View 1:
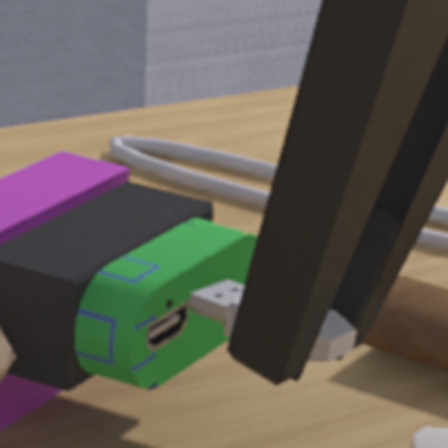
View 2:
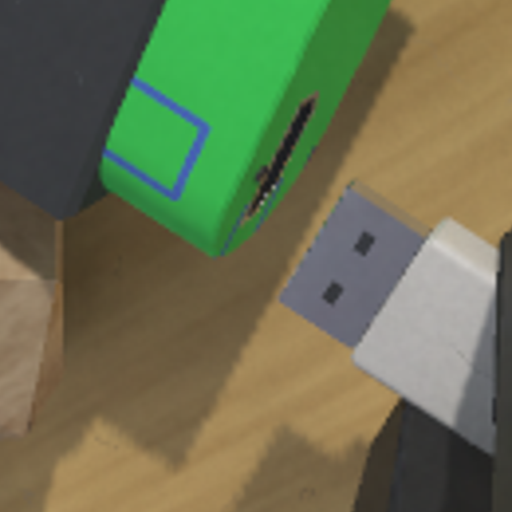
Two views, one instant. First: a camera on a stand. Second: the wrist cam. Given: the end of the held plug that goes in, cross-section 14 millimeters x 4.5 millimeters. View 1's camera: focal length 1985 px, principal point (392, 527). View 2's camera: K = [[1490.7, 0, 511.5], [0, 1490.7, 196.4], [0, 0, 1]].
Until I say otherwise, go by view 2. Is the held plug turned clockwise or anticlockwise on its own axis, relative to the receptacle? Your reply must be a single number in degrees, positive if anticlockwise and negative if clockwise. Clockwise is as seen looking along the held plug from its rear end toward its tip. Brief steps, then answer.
Across its tip, its midline runs from (283, 291) to (353, 178)
Matched to the receptacle, that would run from (286, 288) to (350, 181)
So it's rolled about 7° clockwise
=> -7
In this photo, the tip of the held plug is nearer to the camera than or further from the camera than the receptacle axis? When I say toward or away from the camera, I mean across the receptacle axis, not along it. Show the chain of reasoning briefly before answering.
View 2: tip at (318, 236), receptacle at (282, 155)
View 1: tip at (207, 296), receptacle at (167, 327)
Let g be the gap along the axis, d the offset away from view 2's camera, and s the offset downward in view 2
s ≈ 4.8 mm
In view 2 it looks 7.0 mm out along the axis: 0.98 g + 0.2 d = 7.0
In view 1 it looks -8.1 mm across the axis (down is positive): 1.0 d - 0.07 s = -8.1
Solving: g = 8.7 mm, d = -7.8 mm
=> Nearer
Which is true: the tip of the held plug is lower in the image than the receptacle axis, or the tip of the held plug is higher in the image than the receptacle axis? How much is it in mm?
Lower, 4.8 mm
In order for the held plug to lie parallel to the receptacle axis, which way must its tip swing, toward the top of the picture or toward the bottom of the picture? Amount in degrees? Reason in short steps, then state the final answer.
Tip at (318, 236)
10 mm back along its center line: (404, 293)
If it were straight, that would be at (405, 292)
The difference has a component of 0.9 px toward the bottom of the picture
At about 10.48 px/mm, that's 0.9 / 10.48 = 0.1 mm
Its rear end leans asin(0.1 / 10) = 1° that way, so its tip points toward the top of the picture
=> Down, 1°
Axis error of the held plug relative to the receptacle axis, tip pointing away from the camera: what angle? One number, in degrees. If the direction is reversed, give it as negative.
-4
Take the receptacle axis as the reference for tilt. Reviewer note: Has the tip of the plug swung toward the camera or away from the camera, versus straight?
The tip has swung 4° toward the camera.
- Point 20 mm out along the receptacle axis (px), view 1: (253, 351)
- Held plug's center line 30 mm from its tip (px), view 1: (336, 344)
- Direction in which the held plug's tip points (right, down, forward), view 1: [-0.87, -0.35, 0.34]
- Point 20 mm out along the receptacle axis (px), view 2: (447, 262)
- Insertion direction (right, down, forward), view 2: [-0.84, -0.54, 0.06]
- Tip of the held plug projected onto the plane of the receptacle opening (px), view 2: (242, 186)
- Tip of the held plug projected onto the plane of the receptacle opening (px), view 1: (168, 286)
